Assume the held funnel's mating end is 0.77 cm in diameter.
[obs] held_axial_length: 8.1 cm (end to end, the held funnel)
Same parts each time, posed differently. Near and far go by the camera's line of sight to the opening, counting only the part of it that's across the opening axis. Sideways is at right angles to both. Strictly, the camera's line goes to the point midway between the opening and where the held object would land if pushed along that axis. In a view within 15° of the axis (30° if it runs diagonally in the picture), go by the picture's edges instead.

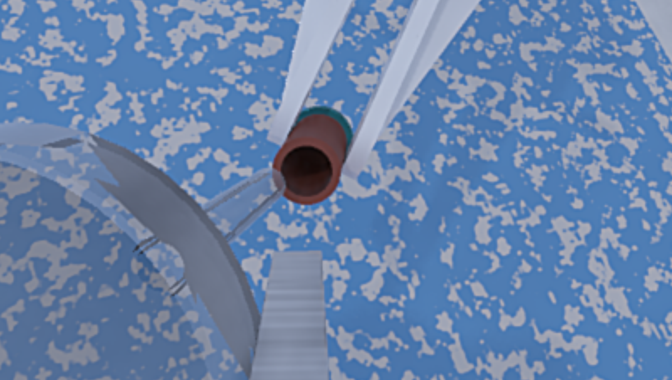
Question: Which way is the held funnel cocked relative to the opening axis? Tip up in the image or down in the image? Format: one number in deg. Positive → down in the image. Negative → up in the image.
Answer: 0
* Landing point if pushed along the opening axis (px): (275, 173)

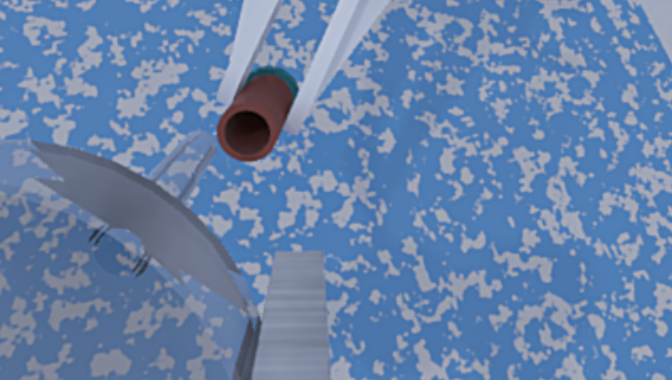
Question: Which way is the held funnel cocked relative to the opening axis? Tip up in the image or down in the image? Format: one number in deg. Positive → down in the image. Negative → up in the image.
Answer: 0
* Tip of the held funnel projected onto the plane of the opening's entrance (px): (229, 109)

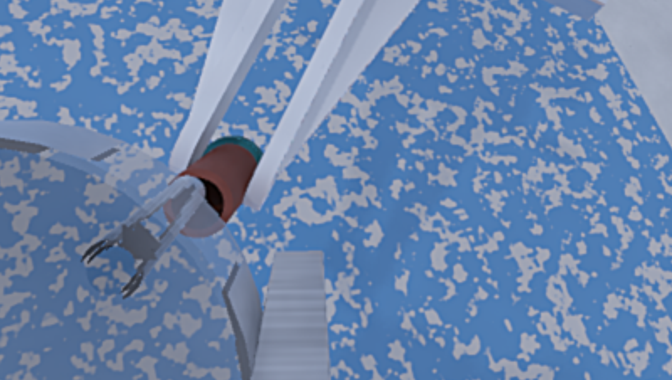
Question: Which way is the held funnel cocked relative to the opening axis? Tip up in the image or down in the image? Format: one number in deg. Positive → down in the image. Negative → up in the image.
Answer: 0
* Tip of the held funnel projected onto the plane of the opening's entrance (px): (196, 184)

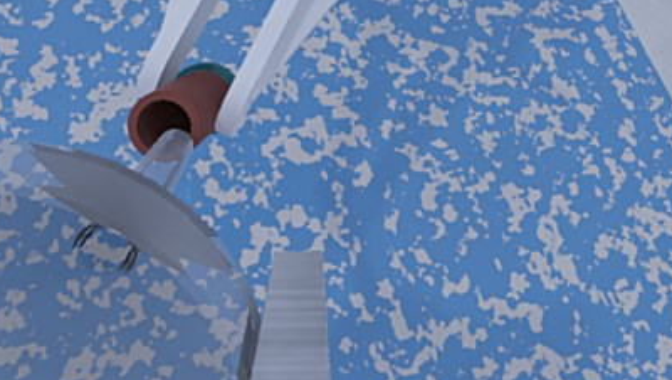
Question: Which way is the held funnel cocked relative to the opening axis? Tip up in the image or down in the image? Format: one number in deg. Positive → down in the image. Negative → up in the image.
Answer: -4
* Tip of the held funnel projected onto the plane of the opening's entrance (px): (179, 142)

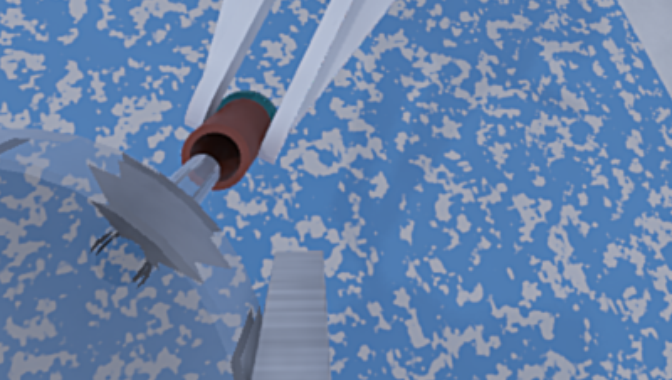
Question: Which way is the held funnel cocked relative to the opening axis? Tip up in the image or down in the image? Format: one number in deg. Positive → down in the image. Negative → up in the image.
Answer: 0
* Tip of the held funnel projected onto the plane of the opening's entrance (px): (215, 157)

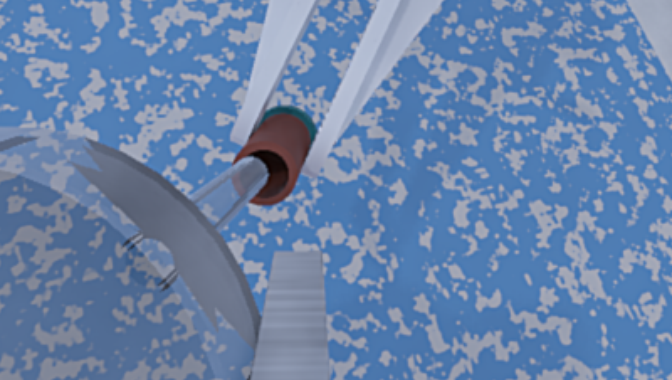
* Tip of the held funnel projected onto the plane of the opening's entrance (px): (262, 155)

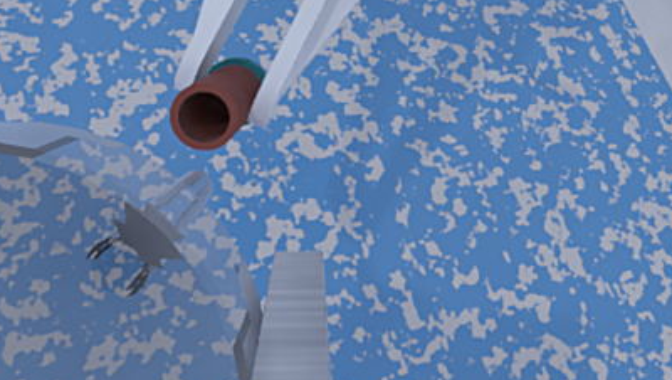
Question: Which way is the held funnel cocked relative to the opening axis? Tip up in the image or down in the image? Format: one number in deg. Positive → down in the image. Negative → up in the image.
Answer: 3
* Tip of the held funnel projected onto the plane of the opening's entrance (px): (209, 172)
